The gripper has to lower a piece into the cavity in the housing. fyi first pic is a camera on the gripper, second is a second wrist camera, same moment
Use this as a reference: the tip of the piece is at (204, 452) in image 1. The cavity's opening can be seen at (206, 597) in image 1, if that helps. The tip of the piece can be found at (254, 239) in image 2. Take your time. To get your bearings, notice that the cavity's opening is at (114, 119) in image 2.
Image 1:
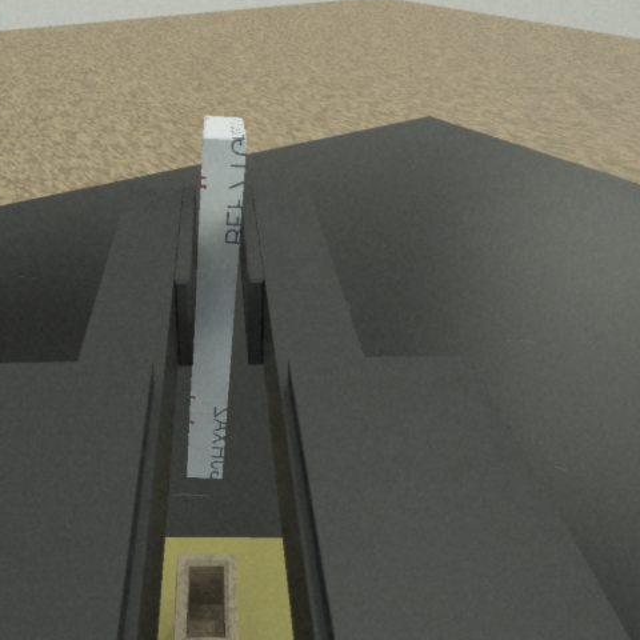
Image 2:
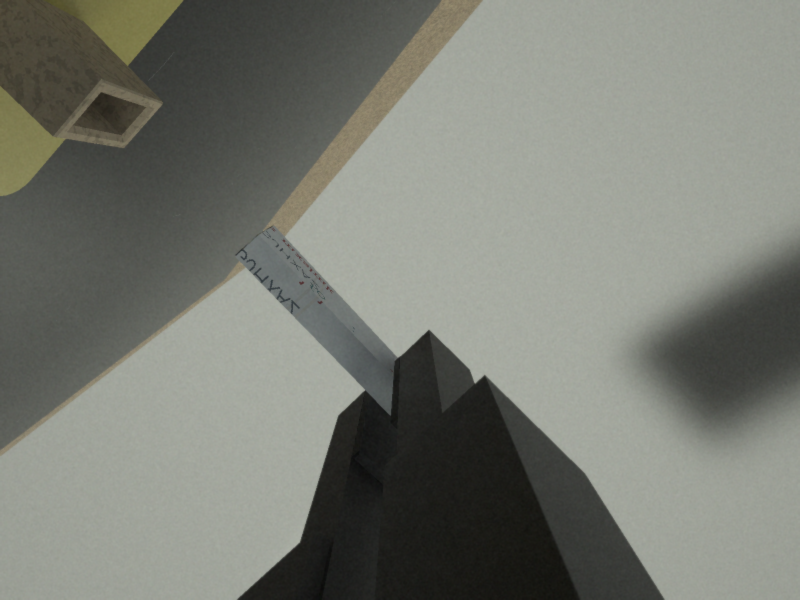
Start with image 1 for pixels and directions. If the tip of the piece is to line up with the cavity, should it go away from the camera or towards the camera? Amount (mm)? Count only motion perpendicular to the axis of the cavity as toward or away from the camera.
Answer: towards, 10 mm

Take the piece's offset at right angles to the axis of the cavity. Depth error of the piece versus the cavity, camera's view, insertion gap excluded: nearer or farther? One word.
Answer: farther

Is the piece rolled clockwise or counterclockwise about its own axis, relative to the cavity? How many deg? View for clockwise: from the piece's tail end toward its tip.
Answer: 0°

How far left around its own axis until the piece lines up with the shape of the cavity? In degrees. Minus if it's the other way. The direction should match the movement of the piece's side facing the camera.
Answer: 0

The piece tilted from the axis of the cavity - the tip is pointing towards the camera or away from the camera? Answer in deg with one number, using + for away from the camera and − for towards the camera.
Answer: -5

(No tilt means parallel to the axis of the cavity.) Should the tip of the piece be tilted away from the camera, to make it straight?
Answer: Yes

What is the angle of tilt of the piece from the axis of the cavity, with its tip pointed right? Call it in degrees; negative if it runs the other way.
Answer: -3

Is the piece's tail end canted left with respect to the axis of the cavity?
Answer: no
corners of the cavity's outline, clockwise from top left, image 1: (188, 563), (224, 563), (225, 634), (186, 634)
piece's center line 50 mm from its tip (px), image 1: (216, 258)
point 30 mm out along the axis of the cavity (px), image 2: (215, 218)
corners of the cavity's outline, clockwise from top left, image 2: (102, 95), (149, 110), (125, 138), (73, 128)
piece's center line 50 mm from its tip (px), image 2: (386, 376)
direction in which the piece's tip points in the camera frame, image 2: [-0.65, -0.72, -0.23]
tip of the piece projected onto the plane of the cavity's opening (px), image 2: (139, 123)
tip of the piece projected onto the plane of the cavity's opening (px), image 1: (204, 561)
